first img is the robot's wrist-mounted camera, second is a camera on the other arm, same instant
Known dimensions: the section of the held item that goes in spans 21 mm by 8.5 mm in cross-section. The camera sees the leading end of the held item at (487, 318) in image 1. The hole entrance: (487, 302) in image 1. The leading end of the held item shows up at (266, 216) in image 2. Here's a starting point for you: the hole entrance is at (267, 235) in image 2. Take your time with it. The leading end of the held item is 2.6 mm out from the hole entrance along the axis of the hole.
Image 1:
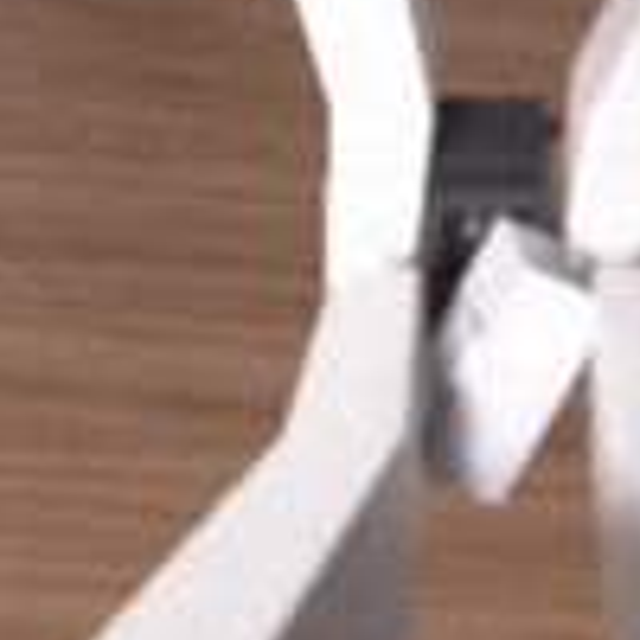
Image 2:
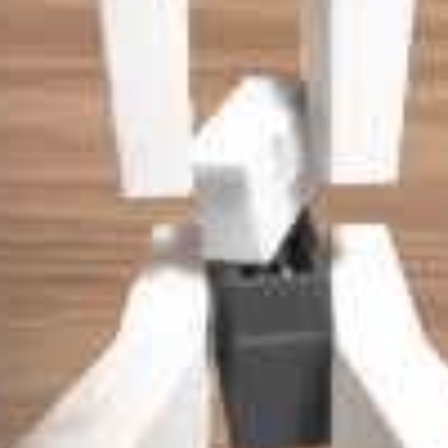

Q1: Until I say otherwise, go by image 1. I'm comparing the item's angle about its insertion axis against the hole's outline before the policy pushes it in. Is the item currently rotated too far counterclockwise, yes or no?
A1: No.

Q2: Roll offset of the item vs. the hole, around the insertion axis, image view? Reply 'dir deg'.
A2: cw 29

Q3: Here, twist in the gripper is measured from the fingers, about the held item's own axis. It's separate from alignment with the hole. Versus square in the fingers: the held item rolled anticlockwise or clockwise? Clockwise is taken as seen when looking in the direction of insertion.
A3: Clockwise

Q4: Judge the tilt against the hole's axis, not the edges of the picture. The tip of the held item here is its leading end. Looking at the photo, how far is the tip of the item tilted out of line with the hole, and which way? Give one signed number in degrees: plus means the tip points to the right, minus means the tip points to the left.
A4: -10°

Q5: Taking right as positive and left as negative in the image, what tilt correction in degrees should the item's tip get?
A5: 10°

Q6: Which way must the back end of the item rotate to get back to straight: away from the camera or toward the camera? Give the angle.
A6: Away from the camera, 4°

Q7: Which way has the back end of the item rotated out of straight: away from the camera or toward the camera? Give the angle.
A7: Toward the camera, 4°

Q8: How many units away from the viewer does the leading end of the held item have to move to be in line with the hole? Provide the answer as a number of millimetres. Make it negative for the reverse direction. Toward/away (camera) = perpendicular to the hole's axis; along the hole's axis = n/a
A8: -0.2
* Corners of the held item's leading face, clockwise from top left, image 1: (500, 215), (572, 246), (476, 417), (403, 389)
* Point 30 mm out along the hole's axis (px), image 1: (486, 488)
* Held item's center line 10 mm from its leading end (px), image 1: (505, 367)
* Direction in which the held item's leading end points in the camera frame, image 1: [-0.18, -0.26, 0.95]
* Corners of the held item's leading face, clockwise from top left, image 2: (265, 173), (323, 175), (267, 265), (204, 260)
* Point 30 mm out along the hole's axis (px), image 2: (264, 11)
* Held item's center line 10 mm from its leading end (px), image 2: (252, 147)
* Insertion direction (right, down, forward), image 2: [0.01, 0.96, 0.27]
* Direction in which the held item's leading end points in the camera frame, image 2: [0.17, 0.92, 0.35]
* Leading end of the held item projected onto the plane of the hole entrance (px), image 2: (266, 234)
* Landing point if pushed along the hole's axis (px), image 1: (488, 304)

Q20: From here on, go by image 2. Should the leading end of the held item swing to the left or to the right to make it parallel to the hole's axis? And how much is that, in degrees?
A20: 9° left
